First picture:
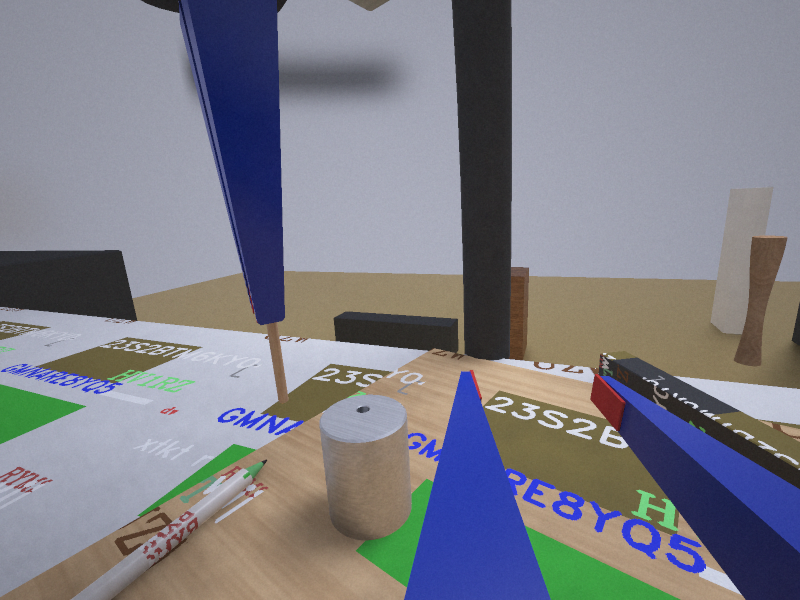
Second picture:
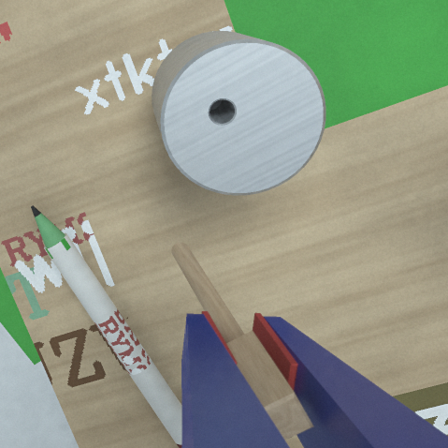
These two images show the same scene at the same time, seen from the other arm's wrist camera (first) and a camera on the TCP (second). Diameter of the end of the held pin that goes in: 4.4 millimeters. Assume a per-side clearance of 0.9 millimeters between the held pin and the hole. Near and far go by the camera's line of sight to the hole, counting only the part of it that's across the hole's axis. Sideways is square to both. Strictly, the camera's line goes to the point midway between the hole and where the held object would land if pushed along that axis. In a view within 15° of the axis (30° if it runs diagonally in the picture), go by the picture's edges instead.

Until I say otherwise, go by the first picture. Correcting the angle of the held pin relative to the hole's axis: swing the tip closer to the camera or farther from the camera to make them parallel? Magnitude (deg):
8° closer
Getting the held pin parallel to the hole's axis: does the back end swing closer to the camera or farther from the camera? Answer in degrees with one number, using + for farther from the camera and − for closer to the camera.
8
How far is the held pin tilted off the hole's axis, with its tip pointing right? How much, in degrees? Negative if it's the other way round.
0
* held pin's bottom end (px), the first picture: (283, 400)
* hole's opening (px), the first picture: (363, 408)
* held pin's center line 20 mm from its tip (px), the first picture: (277, 362)
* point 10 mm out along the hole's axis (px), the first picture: (361, 389)
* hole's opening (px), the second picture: (222, 111)
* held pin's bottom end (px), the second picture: (179, 249)
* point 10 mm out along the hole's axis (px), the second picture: (228, 118)
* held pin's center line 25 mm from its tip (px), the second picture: (205, 292)
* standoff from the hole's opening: 1.06 cm
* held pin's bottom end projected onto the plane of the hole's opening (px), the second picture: (176, 236)
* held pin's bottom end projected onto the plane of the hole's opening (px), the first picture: (286, 421)
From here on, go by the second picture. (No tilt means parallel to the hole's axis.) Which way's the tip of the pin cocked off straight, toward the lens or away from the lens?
Toward
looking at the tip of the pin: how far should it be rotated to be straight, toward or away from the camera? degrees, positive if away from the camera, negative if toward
+5°
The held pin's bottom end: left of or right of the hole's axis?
left
